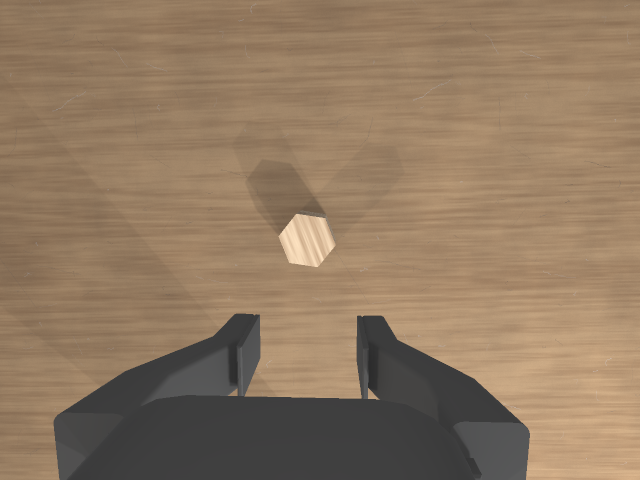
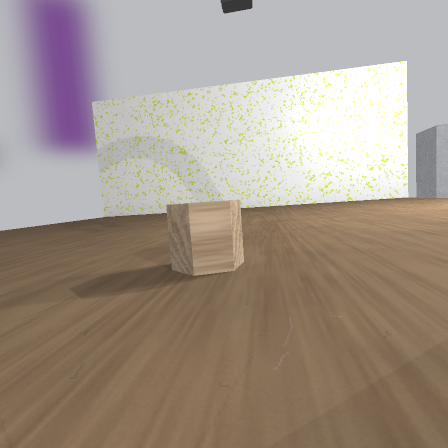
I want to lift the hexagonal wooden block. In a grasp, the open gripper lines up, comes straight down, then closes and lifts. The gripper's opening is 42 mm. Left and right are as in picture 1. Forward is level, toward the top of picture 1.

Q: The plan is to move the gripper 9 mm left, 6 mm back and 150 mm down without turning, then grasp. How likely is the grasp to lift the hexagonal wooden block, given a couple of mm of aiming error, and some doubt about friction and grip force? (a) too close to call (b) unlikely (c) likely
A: b
